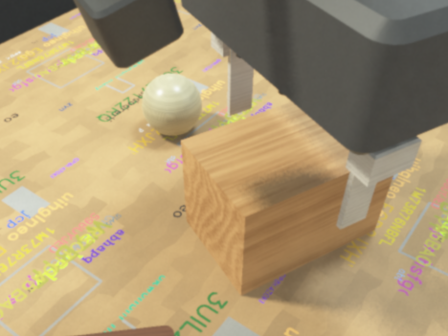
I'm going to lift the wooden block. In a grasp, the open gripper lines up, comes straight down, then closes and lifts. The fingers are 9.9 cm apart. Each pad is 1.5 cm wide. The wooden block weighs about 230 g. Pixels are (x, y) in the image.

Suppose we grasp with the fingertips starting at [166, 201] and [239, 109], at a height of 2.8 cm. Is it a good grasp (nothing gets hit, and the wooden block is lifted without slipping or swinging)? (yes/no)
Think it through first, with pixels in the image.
Way in: clear.
The fingers overlap it by 3.4 cm from their tips.
They meet a corner or a slope.
That's too steep for friction to hold.
Answer: no
